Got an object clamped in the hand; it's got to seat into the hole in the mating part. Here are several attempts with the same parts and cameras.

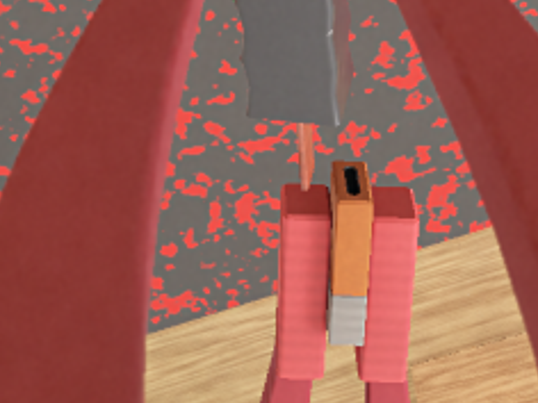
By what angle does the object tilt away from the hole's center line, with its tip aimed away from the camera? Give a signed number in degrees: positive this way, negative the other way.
4
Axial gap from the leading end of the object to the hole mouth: 0.4 mm

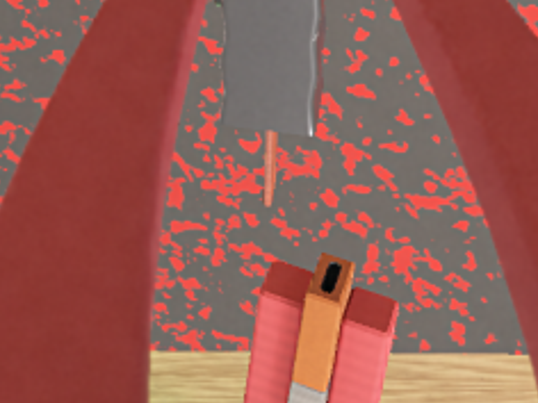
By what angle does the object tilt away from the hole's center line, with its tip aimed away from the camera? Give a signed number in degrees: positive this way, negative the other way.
-1
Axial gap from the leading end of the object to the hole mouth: 11.9 mm

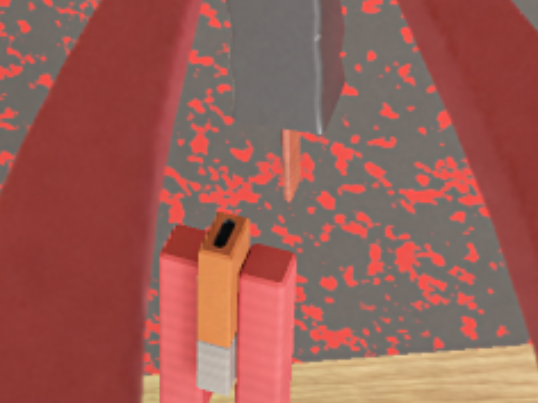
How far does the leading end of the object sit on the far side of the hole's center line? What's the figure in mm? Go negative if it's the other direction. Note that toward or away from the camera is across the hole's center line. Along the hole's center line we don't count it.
-2.4
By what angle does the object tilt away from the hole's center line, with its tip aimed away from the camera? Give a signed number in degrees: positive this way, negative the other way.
1
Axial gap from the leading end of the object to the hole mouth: 9.7 mm
